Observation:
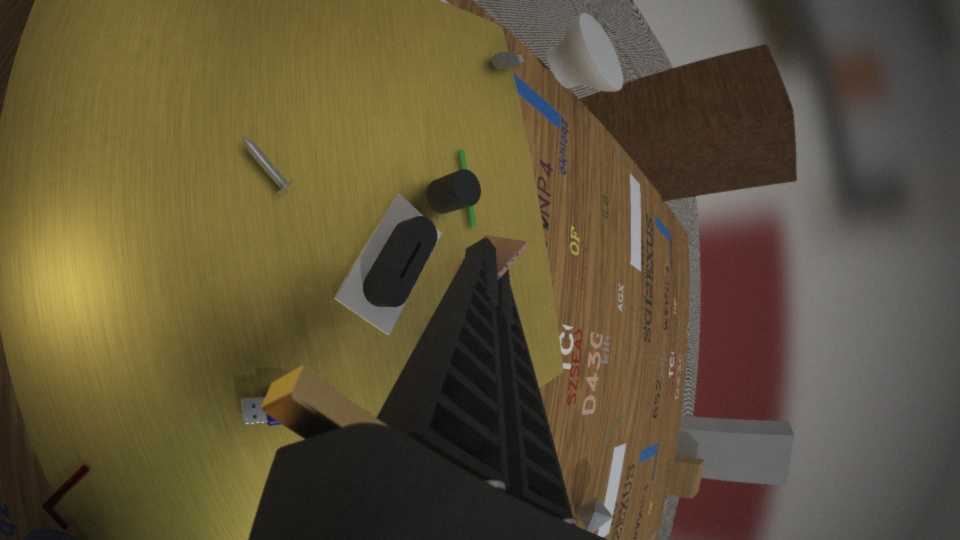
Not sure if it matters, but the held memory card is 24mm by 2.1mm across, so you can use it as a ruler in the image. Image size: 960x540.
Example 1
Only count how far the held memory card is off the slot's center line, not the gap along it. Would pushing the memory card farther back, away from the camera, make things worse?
Yes
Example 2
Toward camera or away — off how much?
3.3 mm away from the camera.
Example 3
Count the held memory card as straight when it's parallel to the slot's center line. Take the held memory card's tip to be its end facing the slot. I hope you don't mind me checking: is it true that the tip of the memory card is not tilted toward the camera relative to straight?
Yes
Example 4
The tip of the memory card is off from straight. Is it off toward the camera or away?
away
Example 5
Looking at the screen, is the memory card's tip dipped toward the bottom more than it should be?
No
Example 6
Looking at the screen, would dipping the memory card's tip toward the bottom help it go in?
Yes
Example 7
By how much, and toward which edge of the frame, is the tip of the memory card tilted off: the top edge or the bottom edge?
11° toward the top edge
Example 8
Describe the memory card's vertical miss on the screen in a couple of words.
Too far down
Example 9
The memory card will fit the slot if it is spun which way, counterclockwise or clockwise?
counterclockwise
